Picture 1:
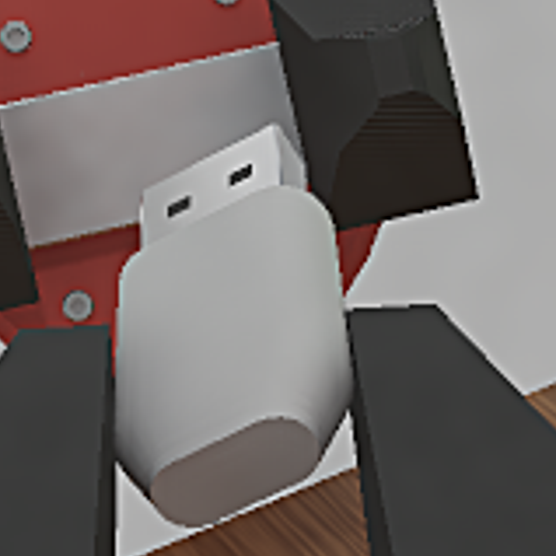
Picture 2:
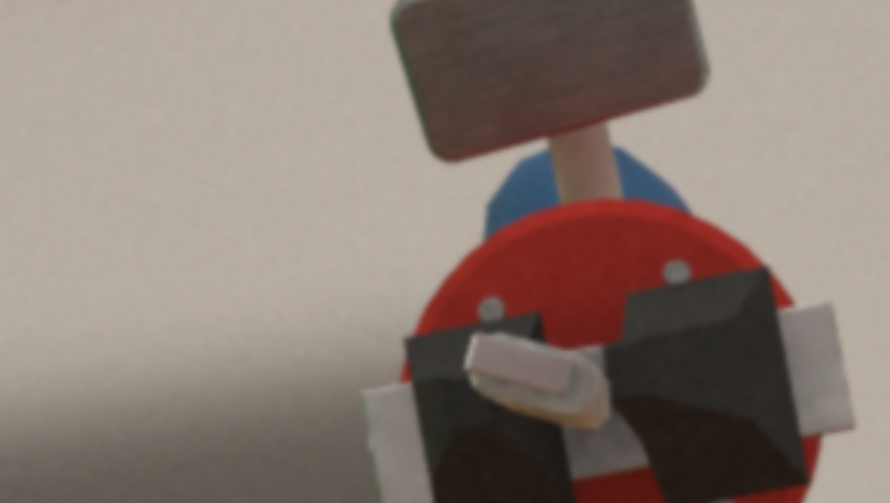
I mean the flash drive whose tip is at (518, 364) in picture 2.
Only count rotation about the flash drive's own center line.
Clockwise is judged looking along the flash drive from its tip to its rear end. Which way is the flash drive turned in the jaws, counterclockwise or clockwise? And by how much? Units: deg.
26° clockwise

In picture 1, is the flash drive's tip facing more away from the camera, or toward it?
Away
